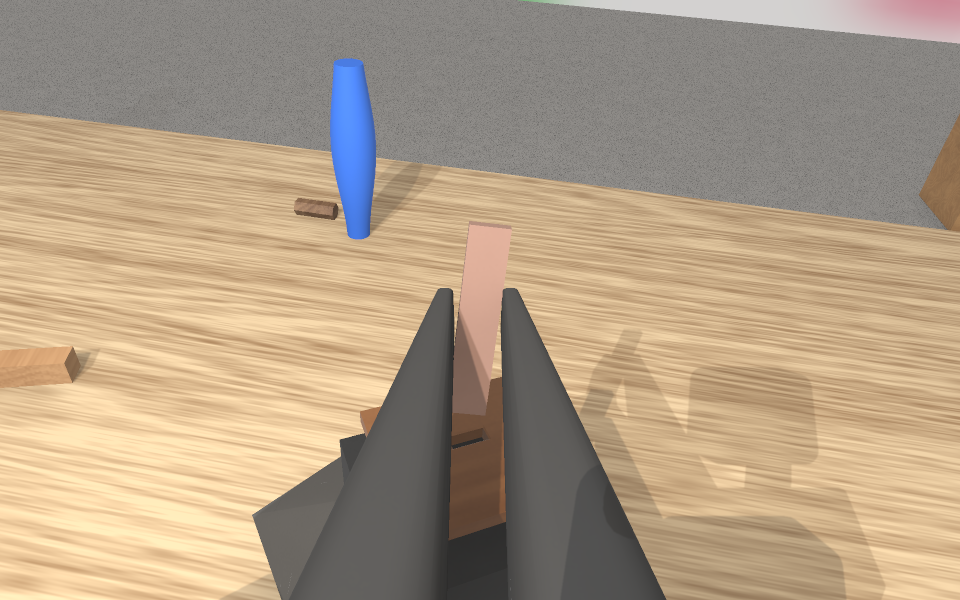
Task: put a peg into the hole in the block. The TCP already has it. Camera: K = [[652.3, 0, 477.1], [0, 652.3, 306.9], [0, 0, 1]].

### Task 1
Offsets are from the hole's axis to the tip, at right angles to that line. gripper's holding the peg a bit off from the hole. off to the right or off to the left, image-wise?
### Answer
to the left

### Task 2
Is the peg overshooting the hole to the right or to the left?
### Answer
left

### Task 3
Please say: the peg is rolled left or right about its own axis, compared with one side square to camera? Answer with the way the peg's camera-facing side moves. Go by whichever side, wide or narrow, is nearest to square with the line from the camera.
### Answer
Right

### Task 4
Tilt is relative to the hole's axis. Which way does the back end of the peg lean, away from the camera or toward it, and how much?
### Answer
Away from the camera, 16 degrees.

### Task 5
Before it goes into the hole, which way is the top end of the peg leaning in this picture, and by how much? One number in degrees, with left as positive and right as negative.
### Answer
-3°

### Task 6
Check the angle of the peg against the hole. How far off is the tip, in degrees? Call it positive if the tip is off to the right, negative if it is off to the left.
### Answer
-3°

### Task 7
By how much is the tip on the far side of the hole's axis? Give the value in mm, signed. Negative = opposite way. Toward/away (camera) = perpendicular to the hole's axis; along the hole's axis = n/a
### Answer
0

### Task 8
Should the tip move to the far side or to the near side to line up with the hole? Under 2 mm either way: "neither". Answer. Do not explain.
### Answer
neither

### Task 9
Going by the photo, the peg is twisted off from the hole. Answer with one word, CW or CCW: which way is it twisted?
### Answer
CW

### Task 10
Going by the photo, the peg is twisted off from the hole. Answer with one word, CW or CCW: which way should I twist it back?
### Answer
CCW
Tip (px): (466, 410)
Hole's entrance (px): (468, 437)
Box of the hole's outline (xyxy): [447, 426, 489, 448]
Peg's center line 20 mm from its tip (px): (477, 322)
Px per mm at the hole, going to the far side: 3.4
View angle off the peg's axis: 61 degrees
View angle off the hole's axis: 42 degrees
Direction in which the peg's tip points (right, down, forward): [-0.12, 0.93, 0.34]

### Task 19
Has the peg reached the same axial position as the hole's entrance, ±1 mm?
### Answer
No
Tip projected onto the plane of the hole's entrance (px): (464, 438)
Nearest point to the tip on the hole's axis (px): (470, 409)
